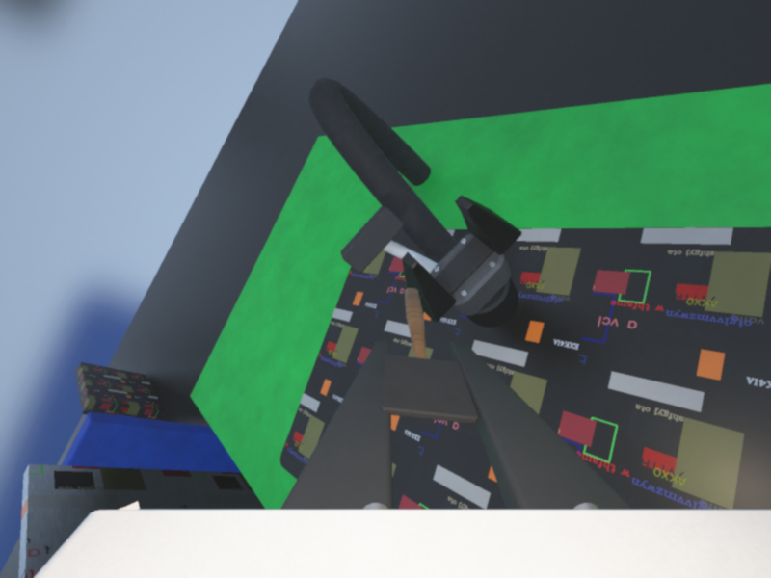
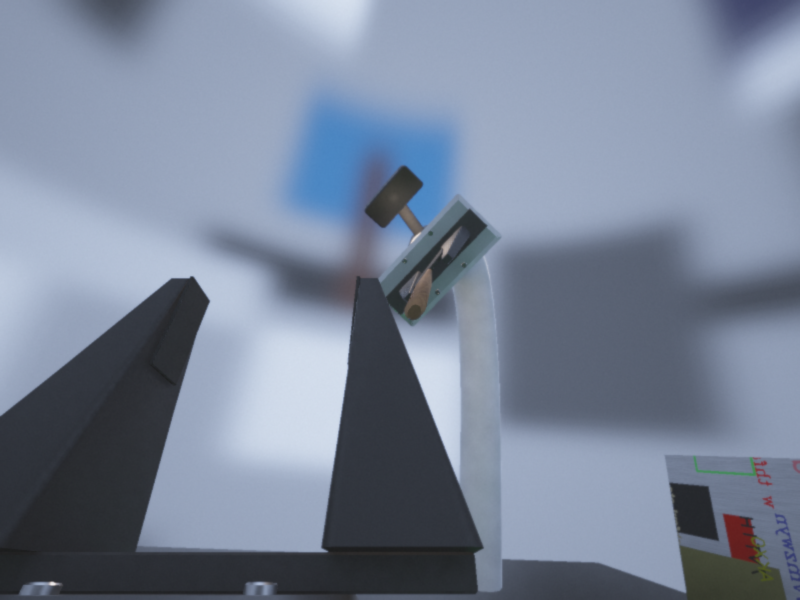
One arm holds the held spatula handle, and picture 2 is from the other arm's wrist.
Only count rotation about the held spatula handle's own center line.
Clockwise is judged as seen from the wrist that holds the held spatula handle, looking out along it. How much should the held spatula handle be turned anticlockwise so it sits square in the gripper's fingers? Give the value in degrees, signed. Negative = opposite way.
6

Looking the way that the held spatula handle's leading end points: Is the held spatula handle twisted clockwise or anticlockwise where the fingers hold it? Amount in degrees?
clockwise, 6 degrees
